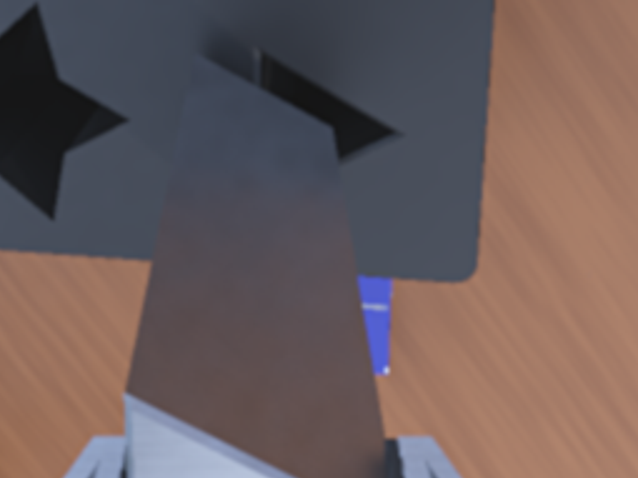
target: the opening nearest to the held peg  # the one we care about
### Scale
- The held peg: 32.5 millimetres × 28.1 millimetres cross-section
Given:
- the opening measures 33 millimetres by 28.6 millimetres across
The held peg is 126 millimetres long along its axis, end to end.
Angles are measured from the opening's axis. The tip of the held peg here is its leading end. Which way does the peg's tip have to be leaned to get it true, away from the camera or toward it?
Toward
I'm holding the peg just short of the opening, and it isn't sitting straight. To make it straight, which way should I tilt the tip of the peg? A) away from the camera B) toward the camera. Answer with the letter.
B
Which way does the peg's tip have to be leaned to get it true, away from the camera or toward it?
Toward
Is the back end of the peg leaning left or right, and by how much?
Right, 7°
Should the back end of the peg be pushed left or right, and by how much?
Left, 7°
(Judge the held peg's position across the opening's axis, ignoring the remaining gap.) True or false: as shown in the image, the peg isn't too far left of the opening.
False
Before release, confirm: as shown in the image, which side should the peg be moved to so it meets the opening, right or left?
Right
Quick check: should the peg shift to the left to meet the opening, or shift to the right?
It should shift to the right.
